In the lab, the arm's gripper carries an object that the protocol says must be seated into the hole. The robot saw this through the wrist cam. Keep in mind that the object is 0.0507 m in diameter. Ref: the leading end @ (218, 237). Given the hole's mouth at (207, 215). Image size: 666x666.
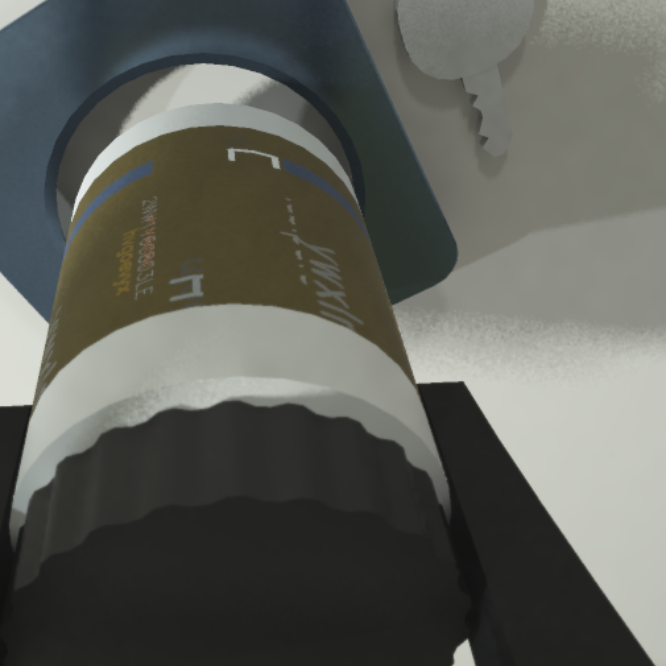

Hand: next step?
It's lined up and straight, so guide it straight in.
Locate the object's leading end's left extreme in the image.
(86, 242)
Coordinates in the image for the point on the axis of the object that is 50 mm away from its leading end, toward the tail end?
(229, 434)
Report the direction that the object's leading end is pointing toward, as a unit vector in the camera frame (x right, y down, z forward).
[-0.08, -0.66, 0.75]
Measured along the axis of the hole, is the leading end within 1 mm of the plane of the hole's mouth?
No
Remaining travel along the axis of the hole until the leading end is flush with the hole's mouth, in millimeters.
10.2 mm
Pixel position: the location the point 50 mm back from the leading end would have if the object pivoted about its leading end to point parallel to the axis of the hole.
(229, 434)
